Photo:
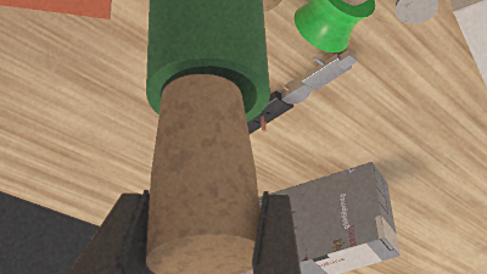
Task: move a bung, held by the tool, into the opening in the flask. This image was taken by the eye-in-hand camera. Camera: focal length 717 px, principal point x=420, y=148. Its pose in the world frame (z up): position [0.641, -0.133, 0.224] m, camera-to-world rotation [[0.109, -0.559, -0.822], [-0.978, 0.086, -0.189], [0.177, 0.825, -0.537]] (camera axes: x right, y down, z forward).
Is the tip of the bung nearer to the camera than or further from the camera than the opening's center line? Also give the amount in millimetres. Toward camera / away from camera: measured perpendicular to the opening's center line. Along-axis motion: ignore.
Nearer, 6 mm

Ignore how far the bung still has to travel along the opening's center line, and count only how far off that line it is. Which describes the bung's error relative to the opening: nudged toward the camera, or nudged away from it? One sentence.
It's nudged toward the camera.

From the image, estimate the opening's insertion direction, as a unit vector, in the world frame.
[0.00, 0.00, -1.00]

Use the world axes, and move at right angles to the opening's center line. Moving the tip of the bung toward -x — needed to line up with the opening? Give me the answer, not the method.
Yes

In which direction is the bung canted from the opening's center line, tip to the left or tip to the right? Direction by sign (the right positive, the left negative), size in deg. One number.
0

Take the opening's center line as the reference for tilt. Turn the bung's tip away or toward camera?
away

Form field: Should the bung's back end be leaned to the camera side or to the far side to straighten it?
The back end should be leaned 2° to the camera side.

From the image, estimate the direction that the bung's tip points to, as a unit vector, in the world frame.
[0.04, 0.00, -1.00]

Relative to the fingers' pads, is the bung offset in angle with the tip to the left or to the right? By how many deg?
Left, 8°

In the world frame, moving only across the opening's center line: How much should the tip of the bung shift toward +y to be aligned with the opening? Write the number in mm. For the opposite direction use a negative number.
-1

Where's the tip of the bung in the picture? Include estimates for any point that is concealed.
x=202, y=97

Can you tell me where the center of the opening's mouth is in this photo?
x=209, y=96

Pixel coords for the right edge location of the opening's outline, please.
x=257, y=96

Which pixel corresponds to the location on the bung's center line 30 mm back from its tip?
x=205, y=224

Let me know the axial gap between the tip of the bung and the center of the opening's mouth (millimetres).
5 mm

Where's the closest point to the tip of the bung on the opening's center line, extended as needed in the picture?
x=210, y=115

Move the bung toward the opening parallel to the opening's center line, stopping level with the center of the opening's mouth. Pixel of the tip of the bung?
x=202, y=78

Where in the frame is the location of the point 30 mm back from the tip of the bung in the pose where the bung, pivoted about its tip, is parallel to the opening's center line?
x=204, y=221
